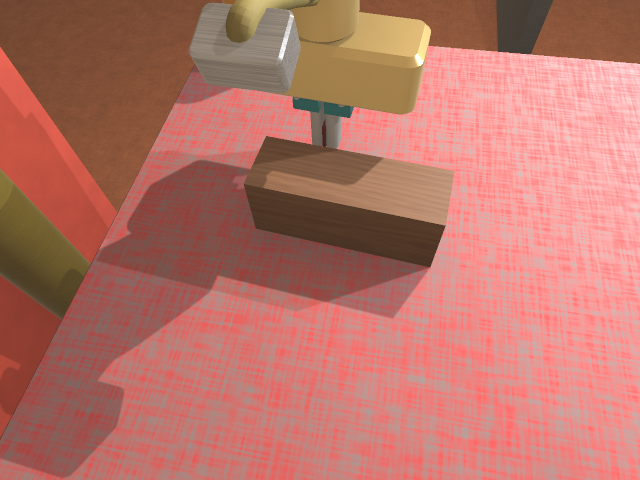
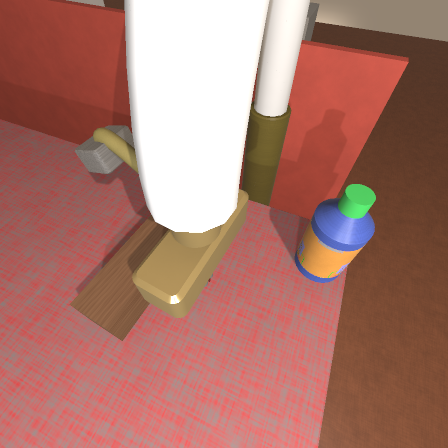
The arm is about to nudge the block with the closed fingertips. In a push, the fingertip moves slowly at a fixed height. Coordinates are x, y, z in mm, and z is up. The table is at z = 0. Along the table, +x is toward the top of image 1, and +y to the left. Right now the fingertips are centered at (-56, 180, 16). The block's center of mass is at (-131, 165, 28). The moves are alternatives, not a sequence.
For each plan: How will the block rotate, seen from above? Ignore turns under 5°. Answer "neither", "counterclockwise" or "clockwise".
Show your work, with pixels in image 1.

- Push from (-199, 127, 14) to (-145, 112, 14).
Center of mass: (348, 201)
Path: (406, 292) to (418, 227)
Looking along the push, its line passes 55 mm right of the center of mass.
Pushing on the right turns it counterclockwise.
Answer: counterclockwise

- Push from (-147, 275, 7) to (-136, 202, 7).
Center of mass: (348, 201)
Path: (206, 237) to (299, 224)
Looking along the push, its line passes 1 mm left of the center of mass.
The fingertip meets that side 66° from head-on, so it slides along it, and the force ends up left of the center of mass.
That turns it clockwise.
Answer: clockwise

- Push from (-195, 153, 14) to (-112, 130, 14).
Center of mass: (348, 201)
Path: (367, 287) to (391, 192)
Looking along the push, its line passes 29 mm right of the center of mass.
Pushing on the right turns it counterclockwise.
Answer: counterclockwise

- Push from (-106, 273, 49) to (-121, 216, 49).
Center of mass: (348, 201)
Path: (201, 160) to (277, 174)
Looking along the push, its line passes 4 mm right of the center of mass.
That leaves almost no lever to turn it.
Answer: neither

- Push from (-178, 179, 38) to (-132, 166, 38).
Center of mass: (348, 201)
Path: (330, 248) to (347, 194)
Looking along the push, its line passes 1 mm left of the center of mass.
That leaves almost no lever to turn it.
Answer: neither
